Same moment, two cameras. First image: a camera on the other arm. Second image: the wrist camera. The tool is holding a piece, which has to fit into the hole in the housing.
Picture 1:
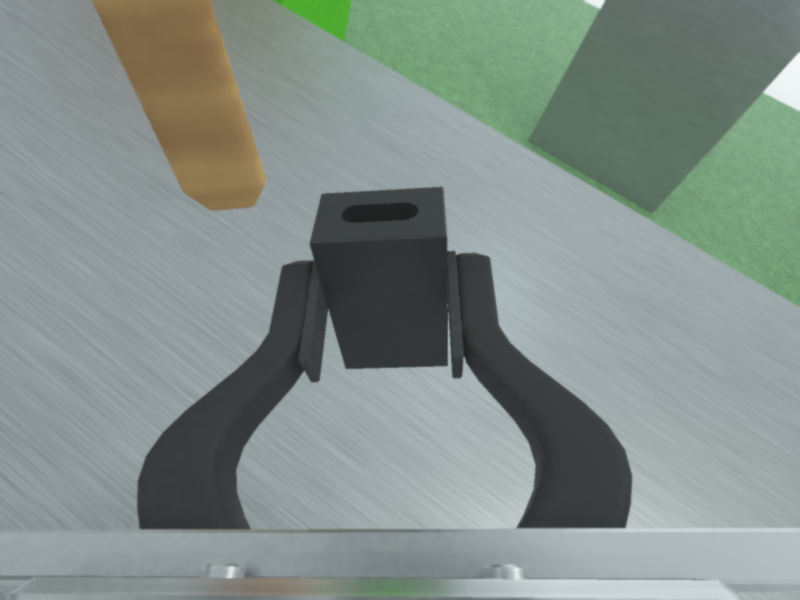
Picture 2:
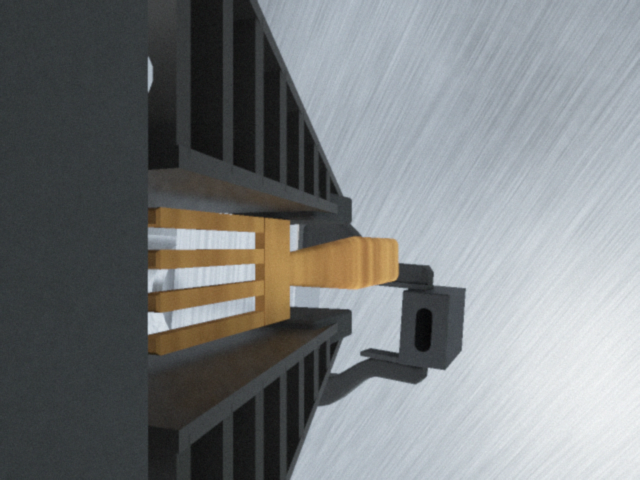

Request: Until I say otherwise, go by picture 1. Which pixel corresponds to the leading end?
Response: (232, 204)
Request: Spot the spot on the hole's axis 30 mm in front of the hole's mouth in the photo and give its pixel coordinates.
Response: (356, 46)
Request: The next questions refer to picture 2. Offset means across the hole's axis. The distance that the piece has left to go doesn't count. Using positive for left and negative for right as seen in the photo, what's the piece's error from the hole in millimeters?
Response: +7.5 mm
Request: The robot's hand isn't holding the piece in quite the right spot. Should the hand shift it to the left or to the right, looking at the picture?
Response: It should shift it to the right.
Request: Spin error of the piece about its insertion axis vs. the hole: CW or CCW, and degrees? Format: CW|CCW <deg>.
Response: CCW 3
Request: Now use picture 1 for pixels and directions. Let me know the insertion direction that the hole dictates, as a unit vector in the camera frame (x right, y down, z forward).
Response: [0.08, 0.68, 0.73]
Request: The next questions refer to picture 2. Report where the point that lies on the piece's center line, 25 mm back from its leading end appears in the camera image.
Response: (373, 261)
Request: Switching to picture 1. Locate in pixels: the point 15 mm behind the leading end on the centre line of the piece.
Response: (198, 119)
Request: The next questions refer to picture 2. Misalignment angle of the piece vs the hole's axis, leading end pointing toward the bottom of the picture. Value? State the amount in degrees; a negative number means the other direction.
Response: -1
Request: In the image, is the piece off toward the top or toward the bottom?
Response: Top
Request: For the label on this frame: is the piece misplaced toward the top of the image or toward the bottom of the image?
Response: Top
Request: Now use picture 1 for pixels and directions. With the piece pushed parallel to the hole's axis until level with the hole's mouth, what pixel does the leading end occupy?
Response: (250, 248)
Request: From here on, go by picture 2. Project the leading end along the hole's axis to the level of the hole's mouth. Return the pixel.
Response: (401, 259)
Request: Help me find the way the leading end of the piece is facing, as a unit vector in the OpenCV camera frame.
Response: [0.38, 0.00, 0.92]
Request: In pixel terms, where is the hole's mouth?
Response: (423, 330)
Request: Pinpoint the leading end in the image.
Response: (394, 259)
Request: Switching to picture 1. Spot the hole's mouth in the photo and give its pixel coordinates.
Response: (379, 212)
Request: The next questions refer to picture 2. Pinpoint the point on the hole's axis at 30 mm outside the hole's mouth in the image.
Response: (402, 343)
